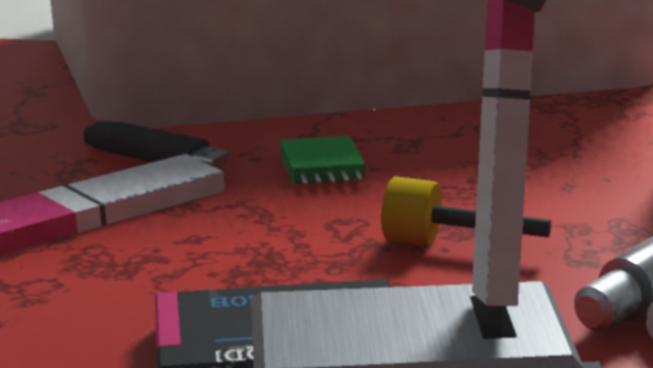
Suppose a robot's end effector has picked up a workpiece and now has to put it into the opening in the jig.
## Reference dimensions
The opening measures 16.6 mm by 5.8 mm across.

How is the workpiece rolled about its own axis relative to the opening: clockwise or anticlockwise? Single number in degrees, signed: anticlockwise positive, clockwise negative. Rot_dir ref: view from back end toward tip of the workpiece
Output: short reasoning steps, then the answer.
Across its tip, its midline runs from [479, 298] to [509, 299]
Matched to the opening, that would run from [479, 298] to [509, 299]
So it's rolled about 0°
Answer: 0
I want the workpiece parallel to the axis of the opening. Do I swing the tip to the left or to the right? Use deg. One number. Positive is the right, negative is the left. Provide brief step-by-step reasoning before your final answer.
Tip at [494, 299]
30 mm back along its center line: [504, 118]
If it were straight, that would be at [498, 128]
The difference has a component of 5.3 px to the right
At about 6.2 px/mm, that's 5.3 / 6.2 = 0.9 mm
Its back end leans asin(0.9 / 30) = 2° that way, so its tip points to the left
Answer: 2
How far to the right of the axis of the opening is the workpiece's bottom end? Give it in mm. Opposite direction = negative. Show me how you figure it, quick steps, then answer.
Tip at [494, 299], opening at [493, 316]
Gap along the axis ≈ 4.0 mm
Pushed straight in, it lands at [493, 320]
Its miss has a component of 1.0 px to the right
Scale that way ≈ 5.92 px/mm
Offset = 1.0 / 5.92 = 0.2 mm
Answer: 0.2
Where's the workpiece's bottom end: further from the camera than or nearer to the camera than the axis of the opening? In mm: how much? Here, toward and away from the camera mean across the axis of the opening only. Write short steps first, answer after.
Tip at [494, 299], opening at [493, 316]
Gap along the axis ≈ 4.0 mm
Pushed straight in, it lands at [493, 320]
Its miss has a component of 4.2 px nearer to the camera
Scale that way ≈ 2.63 px/mm
Offset = 4.2 / 2.63 = 1.6 mm
Answer: Nearer, 1.6 mm
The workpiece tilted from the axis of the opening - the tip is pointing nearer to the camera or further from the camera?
Nearer
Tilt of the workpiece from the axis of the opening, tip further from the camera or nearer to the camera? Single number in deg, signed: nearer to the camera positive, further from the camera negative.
18
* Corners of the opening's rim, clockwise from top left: [469, 295], [502, 294], [517, 337], [483, 339]
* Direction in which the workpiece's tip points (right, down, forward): [-0.07, 0.99, 0.16]
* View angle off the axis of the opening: 64°
